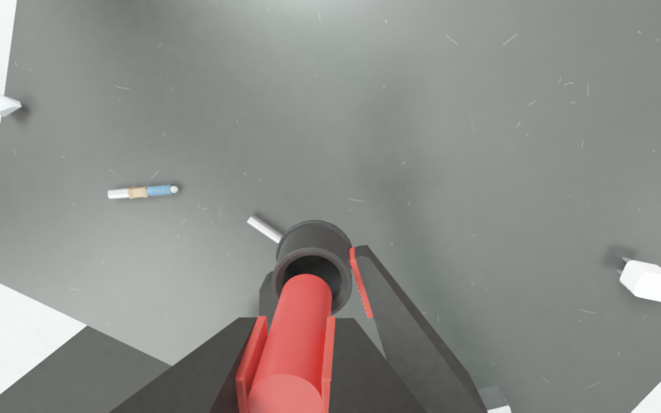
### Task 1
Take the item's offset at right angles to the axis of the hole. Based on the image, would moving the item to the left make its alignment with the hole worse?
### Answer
Yes

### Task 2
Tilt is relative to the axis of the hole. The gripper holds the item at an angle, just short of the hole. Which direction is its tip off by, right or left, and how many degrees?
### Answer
Right, 2 degrees

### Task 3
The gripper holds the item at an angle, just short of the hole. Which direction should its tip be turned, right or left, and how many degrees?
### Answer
Left, 2 degrees

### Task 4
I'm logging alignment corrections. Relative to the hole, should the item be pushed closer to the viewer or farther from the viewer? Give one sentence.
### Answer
It should be pushed closer to the viewer.

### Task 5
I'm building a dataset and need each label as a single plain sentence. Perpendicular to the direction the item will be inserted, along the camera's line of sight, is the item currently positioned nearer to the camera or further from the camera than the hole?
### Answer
It is positioned further from the camera.
